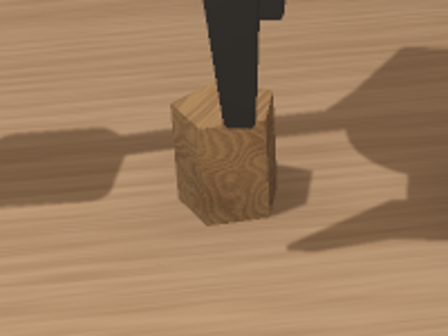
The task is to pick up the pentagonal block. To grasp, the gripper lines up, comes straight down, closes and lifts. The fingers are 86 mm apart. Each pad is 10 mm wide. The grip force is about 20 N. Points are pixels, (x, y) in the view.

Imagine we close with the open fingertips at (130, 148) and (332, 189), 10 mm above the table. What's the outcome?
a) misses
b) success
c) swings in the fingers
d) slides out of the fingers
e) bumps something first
b
